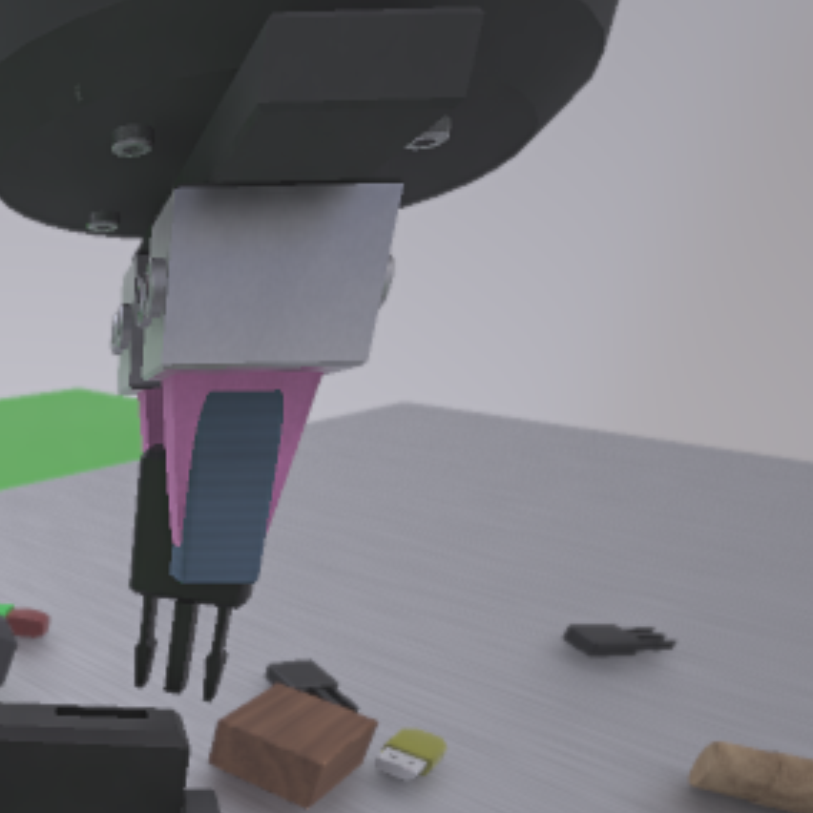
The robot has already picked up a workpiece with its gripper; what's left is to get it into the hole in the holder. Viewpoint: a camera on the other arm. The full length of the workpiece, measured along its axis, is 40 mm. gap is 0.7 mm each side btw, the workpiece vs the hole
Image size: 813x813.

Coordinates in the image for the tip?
(175, 690)

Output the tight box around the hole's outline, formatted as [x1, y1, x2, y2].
[54, 706, 148, 718]

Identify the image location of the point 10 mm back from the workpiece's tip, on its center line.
(182, 640)

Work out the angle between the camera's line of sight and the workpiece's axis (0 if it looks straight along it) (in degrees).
64

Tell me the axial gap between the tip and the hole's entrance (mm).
4.7

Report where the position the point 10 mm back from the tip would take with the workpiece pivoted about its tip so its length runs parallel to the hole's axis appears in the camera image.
(181, 637)

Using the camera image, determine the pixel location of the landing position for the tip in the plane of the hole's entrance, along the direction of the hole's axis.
(172, 713)

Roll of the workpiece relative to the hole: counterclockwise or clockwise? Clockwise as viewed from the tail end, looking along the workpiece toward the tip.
clockwise

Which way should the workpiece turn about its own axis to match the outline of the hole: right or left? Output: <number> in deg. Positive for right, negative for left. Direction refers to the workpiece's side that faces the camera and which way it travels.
22

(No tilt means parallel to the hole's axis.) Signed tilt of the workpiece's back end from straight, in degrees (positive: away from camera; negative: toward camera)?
-10°

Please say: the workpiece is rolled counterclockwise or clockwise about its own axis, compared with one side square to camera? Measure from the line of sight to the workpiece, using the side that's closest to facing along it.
clockwise

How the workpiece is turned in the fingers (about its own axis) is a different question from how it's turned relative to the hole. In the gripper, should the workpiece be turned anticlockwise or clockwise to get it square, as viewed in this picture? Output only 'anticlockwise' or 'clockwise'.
anticlockwise

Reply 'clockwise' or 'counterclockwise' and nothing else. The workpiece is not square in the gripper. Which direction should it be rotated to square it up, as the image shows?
counterclockwise

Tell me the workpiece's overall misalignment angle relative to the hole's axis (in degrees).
10
